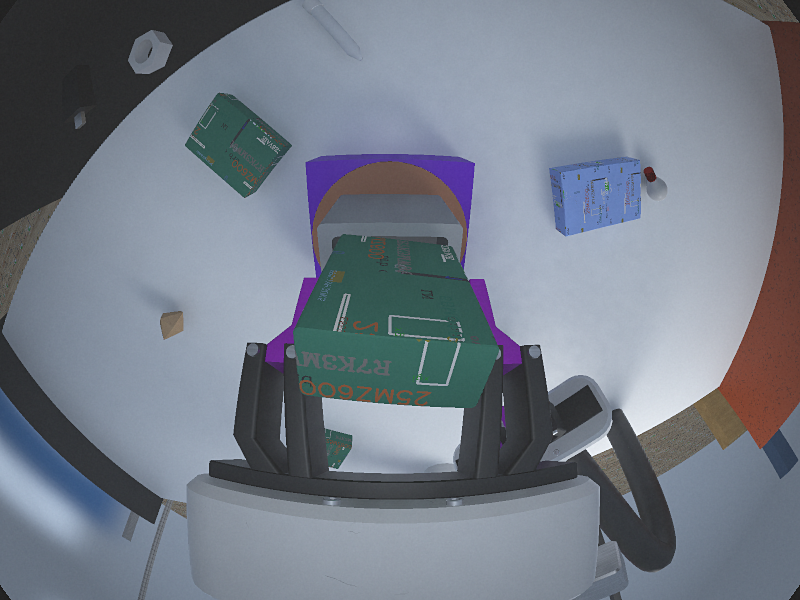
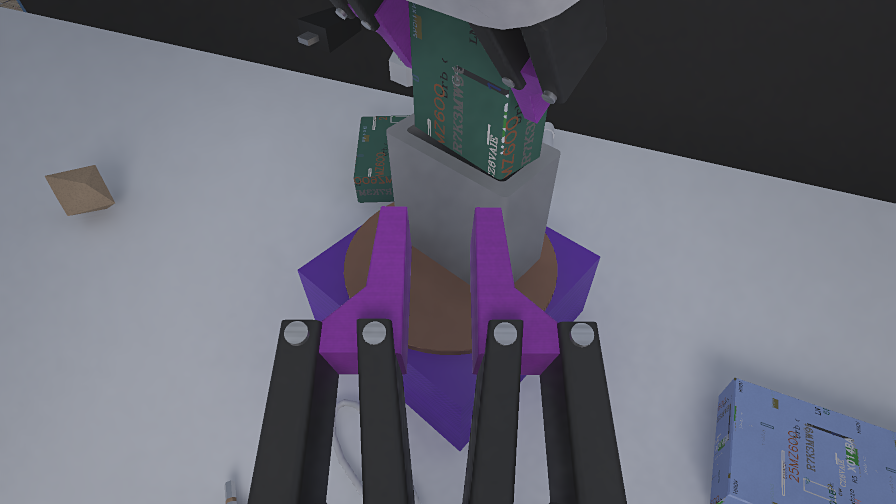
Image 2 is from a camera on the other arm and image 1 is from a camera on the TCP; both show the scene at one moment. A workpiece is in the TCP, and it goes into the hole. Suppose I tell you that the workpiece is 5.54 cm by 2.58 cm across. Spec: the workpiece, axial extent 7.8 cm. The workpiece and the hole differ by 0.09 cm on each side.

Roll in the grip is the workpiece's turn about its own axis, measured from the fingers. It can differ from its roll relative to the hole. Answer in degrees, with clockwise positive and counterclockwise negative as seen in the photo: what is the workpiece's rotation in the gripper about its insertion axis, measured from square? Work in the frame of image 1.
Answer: +6.1°
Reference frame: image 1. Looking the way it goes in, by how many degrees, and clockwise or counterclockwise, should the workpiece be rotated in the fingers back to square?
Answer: It should be rotated 6.1° counterclockwise back to square.
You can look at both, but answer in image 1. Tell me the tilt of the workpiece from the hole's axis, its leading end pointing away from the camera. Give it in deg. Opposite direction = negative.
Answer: 1.7
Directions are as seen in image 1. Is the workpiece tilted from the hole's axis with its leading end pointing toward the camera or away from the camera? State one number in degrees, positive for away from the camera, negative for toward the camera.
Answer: 1.7
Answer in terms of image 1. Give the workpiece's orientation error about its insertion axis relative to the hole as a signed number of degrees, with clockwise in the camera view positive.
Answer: 6.1°
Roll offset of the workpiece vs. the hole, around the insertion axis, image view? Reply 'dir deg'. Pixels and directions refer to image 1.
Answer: cw 6.1
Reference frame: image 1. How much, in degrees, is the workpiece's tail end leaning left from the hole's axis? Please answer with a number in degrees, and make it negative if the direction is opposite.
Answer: 0.9
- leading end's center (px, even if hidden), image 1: (394, 263)
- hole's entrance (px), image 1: (389, 262)
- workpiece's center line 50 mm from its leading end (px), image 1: (394, 319)
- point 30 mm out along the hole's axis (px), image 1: (389, 292)
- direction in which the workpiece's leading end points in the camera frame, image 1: [-0.01, -0.51, 0.86]
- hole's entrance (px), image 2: (471, 141)
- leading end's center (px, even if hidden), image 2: (475, 140)
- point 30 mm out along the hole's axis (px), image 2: (473, 79)
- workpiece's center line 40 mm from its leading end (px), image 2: (479, 52)
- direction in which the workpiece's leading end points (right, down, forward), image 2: [-0.01, 0.70, 0.71]
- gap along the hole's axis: 1.5 mm
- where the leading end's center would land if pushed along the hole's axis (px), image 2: (474, 143)
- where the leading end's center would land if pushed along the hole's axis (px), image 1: (394, 262)
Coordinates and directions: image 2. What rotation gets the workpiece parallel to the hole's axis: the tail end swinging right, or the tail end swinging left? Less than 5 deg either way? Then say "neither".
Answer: neither
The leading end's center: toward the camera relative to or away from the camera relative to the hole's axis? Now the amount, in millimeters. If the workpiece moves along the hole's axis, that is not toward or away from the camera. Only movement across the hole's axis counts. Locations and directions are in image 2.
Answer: toward, 1.6 mm
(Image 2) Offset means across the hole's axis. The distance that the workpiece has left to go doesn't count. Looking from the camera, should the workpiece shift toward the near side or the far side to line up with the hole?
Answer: Far side
